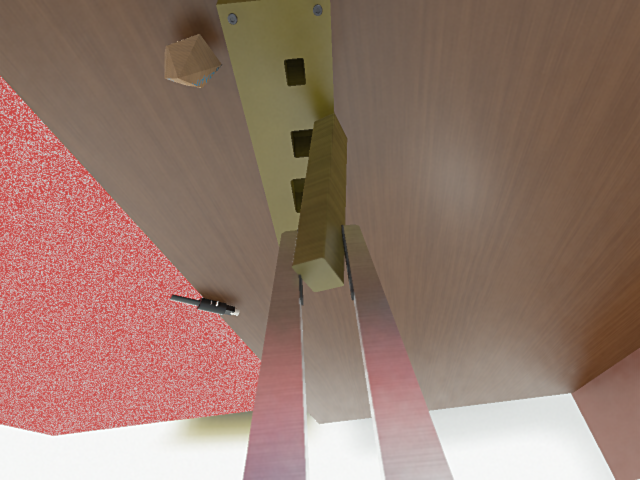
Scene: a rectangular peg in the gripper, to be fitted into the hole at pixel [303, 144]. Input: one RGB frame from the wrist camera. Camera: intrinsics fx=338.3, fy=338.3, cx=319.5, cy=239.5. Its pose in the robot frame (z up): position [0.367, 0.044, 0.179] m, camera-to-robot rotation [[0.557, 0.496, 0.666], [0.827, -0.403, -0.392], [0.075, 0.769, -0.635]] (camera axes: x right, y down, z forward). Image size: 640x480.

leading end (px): x=330, y=130
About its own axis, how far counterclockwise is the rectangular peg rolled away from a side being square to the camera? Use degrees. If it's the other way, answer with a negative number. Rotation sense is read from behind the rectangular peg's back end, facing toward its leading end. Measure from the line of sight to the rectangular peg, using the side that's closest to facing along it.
+30
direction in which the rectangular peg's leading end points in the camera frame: [0.07, -0.74, 0.67]
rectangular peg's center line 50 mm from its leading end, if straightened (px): x=341, y=193
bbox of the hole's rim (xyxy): [290, 128, 316, 158]
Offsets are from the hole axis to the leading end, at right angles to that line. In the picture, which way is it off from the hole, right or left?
right
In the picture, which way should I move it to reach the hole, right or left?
left
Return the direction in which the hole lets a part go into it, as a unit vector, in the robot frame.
[0.00, 0.00, -1.00]
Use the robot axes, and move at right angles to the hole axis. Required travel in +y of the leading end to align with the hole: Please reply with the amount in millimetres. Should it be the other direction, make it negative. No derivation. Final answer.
-18.7
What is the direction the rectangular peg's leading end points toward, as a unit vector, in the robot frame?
[0.11, 0.09, -0.99]
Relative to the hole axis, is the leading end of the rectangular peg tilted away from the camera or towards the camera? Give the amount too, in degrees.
away, 3°
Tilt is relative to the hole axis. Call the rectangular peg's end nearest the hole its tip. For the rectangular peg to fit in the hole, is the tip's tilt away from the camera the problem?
Yes
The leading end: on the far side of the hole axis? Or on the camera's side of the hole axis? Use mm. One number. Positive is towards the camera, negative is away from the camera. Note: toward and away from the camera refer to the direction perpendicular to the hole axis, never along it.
+10.1
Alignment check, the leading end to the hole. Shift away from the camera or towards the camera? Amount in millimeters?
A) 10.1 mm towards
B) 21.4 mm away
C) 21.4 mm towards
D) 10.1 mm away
D
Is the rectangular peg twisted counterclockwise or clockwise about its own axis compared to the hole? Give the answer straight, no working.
counterclockwise
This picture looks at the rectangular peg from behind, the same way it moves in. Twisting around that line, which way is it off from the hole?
Counterclockwise.
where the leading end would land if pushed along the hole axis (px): x=329, y=124
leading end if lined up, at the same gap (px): x=304, y=150
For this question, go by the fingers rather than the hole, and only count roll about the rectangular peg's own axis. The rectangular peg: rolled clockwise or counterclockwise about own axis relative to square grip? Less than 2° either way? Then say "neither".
counterclockwise
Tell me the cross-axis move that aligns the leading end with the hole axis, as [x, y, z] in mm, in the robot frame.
[1.3, -18.7, 0.0]
